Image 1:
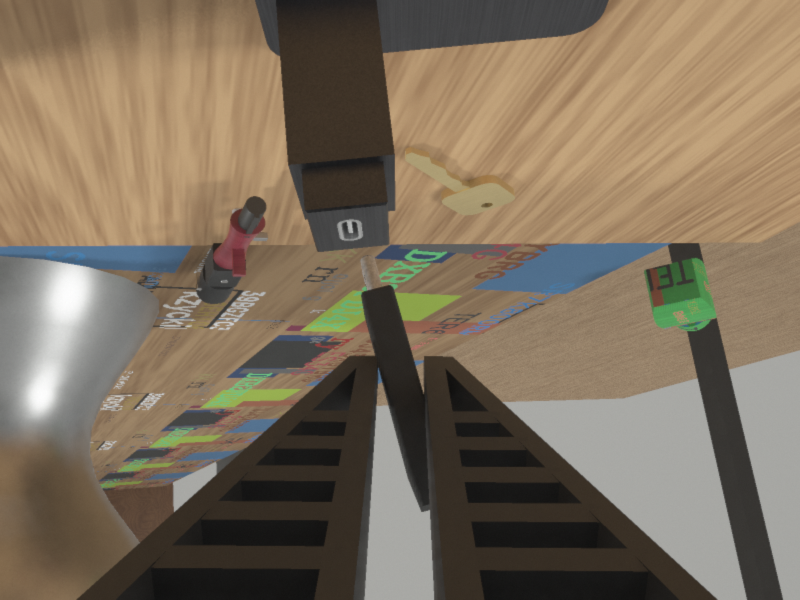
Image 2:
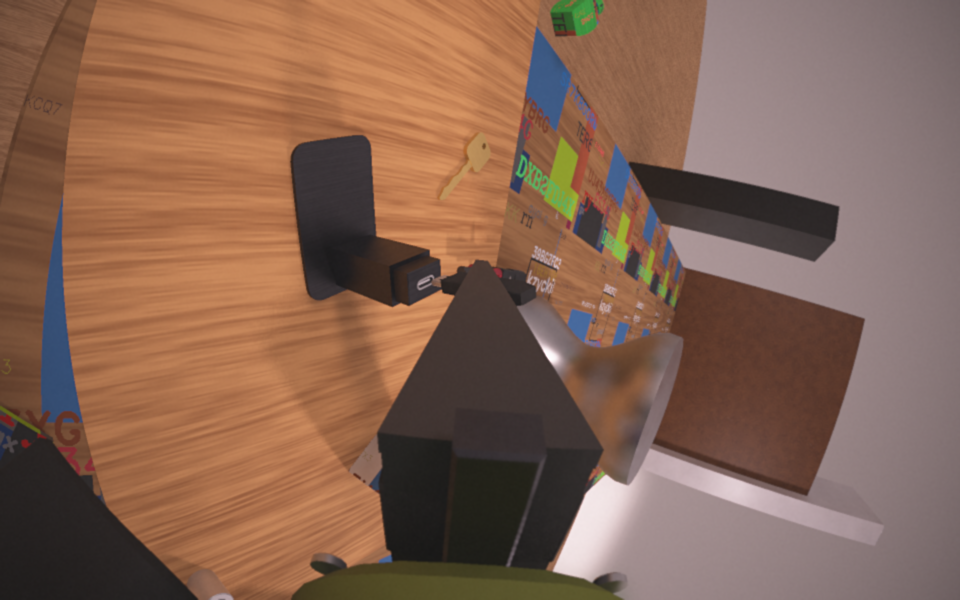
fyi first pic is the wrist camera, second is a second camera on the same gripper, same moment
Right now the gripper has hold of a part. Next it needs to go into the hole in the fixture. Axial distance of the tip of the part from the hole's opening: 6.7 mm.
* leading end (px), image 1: (367, 264)
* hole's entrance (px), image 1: (350, 230)
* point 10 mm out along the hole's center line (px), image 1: (355, 282)
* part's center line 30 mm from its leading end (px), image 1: (412, 425)
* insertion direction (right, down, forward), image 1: [-0.11, -0.95, 0.28]
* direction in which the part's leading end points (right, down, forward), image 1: [-0.26, -0.90, 0.36]
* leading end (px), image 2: (438, 280)
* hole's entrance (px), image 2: (425, 282)
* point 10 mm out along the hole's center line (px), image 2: (444, 288)
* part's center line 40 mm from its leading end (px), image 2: (520, 294)
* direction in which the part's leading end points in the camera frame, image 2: [-0.75, -0.14, 0.65]
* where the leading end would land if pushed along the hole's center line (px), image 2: (426, 276)
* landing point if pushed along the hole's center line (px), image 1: (364, 229)
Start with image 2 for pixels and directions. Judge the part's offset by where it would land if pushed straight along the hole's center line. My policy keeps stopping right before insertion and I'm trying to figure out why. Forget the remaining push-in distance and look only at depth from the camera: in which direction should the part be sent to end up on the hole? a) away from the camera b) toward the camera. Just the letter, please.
a
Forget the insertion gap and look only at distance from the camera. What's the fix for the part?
Move it away from the camera.
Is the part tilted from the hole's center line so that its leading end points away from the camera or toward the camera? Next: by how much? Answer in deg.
away, 9 degrees
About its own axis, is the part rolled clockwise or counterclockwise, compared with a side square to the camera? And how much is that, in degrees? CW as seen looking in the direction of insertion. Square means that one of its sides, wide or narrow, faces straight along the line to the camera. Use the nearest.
counterclockwise, 25 degrees
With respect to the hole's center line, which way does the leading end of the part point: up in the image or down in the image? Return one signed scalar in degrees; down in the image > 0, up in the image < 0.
5
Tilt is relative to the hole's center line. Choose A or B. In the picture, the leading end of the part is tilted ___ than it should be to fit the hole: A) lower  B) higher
A
